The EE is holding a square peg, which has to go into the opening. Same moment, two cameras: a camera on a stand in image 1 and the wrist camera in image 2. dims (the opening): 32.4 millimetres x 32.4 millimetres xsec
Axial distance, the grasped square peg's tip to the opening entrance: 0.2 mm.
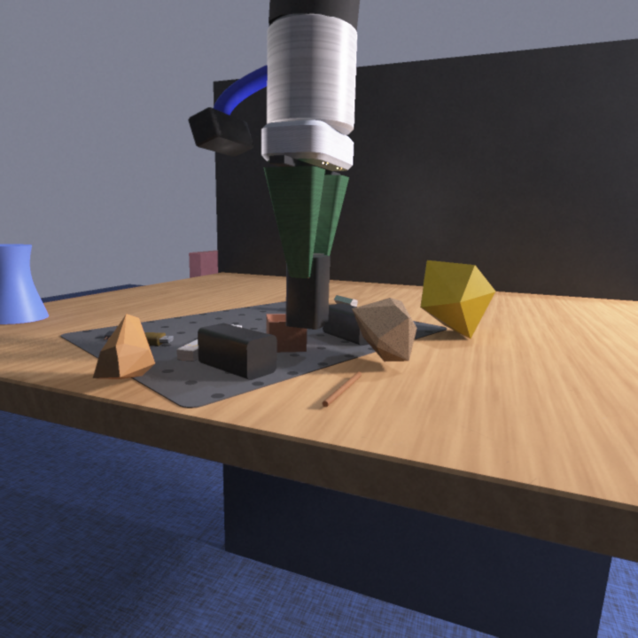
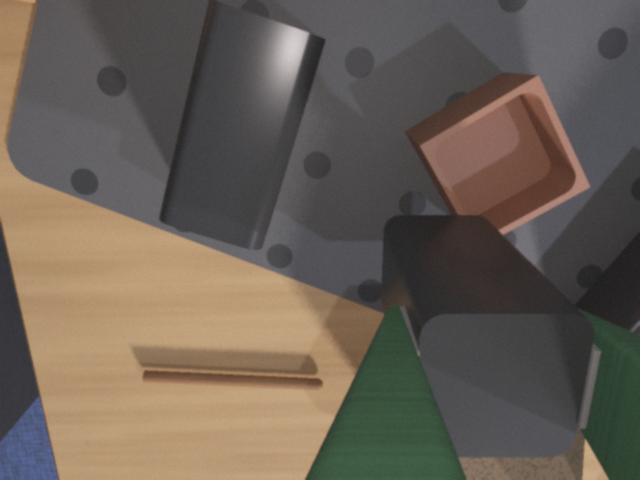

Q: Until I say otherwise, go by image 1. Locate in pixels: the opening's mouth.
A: (286, 317)

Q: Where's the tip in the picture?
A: (307, 324)

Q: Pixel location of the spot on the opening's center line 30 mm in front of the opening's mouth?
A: (286, 287)

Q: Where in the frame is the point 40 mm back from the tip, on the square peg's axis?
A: (308, 281)

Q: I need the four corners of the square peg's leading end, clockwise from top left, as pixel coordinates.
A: (283, 326), (298, 319), (329, 322), (317, 329)

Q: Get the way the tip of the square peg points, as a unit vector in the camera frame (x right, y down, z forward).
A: [-0.02, 0.98, 0.21]

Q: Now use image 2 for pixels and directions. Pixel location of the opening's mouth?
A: (506, 166)

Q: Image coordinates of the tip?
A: (435, 265)

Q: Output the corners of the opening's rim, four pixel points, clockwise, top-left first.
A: (429, 148), (534, 85), (581, 184), (480, 240)

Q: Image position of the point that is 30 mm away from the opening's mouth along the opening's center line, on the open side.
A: (548, 192)

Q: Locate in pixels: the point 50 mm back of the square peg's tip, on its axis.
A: (481, 353)

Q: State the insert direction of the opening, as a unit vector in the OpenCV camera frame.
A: [0.00, -0.32, 0.95]

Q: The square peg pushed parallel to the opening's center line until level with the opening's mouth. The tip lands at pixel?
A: (434, 265)

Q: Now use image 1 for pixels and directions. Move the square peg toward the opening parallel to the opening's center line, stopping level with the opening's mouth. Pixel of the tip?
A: (307, 324)

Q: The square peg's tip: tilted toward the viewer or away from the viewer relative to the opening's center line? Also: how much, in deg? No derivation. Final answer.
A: 0°

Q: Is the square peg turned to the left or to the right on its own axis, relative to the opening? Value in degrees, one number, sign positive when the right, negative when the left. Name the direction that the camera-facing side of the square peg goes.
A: -32

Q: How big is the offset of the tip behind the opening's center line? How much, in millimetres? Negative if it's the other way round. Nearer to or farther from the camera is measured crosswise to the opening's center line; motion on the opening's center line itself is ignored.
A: -29.1

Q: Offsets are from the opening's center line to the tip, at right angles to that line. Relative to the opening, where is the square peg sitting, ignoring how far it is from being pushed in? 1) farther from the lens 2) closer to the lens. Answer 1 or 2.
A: 2

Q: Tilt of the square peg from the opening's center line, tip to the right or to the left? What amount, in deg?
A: 0°
